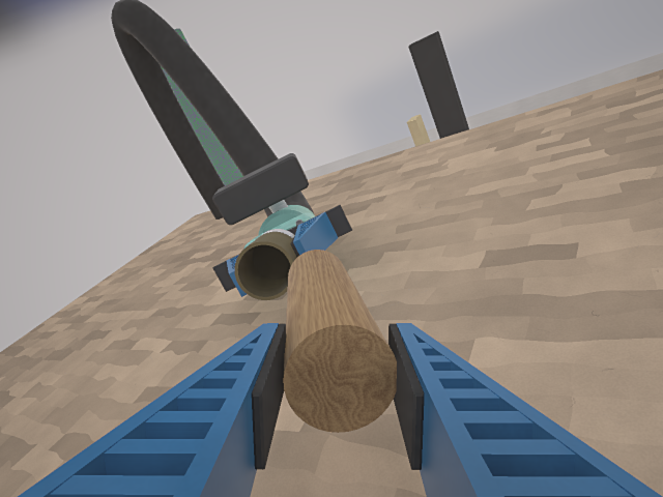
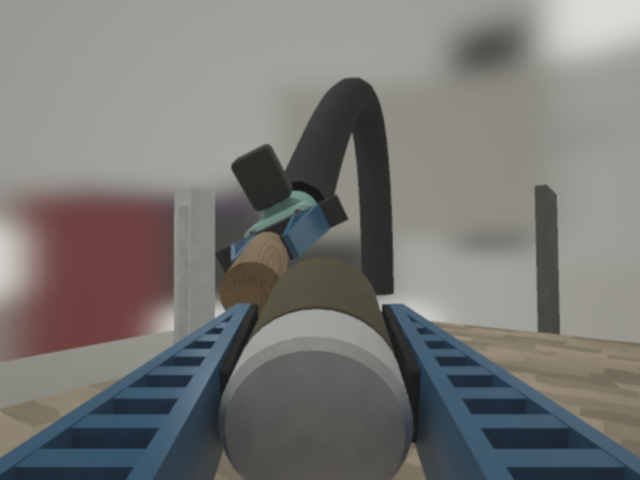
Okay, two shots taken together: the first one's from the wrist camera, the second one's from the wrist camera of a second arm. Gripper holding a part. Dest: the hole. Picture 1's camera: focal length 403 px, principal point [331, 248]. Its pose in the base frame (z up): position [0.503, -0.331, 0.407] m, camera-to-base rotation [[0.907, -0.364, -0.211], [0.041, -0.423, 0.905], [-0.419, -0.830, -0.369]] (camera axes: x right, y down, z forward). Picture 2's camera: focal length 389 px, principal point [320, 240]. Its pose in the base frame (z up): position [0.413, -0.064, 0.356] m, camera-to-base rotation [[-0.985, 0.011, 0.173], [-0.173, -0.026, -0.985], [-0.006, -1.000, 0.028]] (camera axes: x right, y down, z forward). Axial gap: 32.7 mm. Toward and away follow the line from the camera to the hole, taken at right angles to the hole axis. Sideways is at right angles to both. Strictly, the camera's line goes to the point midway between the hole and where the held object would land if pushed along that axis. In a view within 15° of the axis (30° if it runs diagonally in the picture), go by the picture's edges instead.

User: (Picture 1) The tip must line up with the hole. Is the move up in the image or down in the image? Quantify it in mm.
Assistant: 5 mm down
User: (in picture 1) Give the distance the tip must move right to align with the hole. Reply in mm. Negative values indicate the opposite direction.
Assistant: -26
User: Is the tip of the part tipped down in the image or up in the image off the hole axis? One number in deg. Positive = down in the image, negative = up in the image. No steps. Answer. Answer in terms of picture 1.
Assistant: 0
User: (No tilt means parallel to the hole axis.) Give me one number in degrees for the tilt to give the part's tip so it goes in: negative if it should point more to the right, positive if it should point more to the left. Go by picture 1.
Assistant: -6°
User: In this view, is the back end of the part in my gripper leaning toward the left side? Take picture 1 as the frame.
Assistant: No
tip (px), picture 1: [317, 278]
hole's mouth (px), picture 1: [264, 271]
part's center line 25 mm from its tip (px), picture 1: [321, 296]
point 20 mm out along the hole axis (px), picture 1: [256, 282]
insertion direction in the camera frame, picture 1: [0.01, -0.18, 0.98]
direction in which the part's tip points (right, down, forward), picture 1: [-0.09, -0.18, 0.98]
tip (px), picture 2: [251, 293]
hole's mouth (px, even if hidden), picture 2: [323, 310]
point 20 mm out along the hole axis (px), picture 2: [325, 286]
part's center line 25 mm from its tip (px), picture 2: [258, 275]
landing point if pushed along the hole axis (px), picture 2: [226, 333]
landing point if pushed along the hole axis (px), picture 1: [320, 260]
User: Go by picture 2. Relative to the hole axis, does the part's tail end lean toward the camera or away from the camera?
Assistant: away
